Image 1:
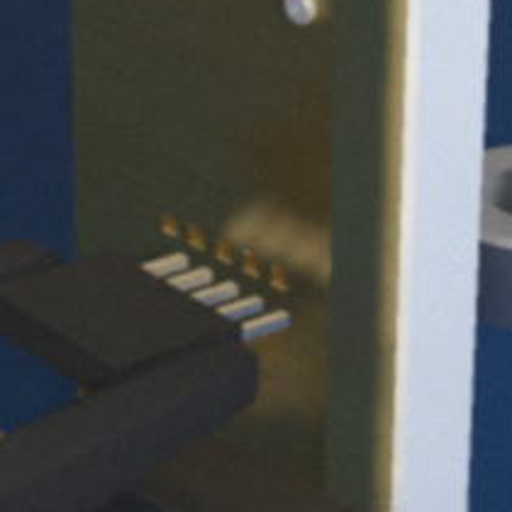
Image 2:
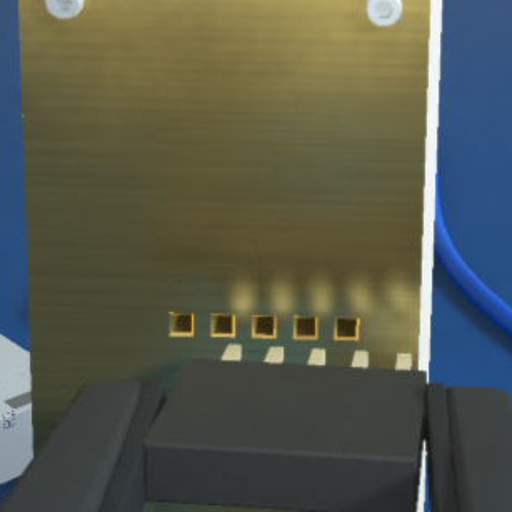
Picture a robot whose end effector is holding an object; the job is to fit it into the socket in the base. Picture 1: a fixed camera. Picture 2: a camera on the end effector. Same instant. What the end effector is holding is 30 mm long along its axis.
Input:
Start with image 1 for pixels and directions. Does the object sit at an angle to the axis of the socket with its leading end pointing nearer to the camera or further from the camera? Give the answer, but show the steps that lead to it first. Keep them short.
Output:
Leading end at (233, 288)
20 mm back along its center line: (113, 328)
If it were straight, that would be at (121, 342)
The difference has a component of 2.7 px further from the camera
At about 4.63 px/mm, that's 2.7 / 4.63 = 0.6 mm
Its back end leans asin(0.6 / 20) = 2° that way, so its leading end points nearer to the camera
=> nearer
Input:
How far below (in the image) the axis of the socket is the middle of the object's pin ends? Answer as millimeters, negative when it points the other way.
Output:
5.1
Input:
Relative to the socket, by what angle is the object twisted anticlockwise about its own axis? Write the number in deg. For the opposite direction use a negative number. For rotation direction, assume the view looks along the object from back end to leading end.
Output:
1
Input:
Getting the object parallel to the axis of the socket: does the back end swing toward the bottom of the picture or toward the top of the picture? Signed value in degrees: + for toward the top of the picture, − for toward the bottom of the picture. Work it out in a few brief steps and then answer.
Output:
Leading end at (233, 288)
20 mm back along its center line: (113, 328)
If it were straight, that would be at (121, 342)
The difference has a component of 16.5 px toward the top of the picture
At about 7.89 px/mm, that's 16.5 / 7.89 = 2.1 mm
Its back end leans asin(2.1 / 20) = 6° that way, so its leading end points toward the bottom of the picture
=> -6
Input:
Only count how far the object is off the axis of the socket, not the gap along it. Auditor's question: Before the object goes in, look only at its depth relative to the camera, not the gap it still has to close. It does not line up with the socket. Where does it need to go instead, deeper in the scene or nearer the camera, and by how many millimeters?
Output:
Deeper in the scene, 4.9 mm
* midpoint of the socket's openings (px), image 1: (223, 250)
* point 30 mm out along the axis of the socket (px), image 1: (55, 328)
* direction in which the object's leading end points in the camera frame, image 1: [0.84, -0.22, 0.50]
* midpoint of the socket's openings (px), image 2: (264, 326)
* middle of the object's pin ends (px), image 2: (319, 355)
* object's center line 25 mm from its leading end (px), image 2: (286, 456)
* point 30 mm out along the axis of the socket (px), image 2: (237, 461)
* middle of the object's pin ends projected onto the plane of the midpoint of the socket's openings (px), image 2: (320, 335)
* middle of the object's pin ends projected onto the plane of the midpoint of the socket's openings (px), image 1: (261, 275)
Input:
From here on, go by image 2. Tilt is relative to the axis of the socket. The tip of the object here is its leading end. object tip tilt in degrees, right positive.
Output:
5
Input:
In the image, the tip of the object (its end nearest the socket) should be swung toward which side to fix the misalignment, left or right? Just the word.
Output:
left
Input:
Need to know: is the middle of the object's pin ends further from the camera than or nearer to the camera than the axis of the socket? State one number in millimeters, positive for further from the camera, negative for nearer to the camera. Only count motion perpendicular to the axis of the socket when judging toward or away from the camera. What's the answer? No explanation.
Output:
0.1
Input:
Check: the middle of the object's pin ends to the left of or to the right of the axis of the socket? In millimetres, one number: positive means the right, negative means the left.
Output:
7.1
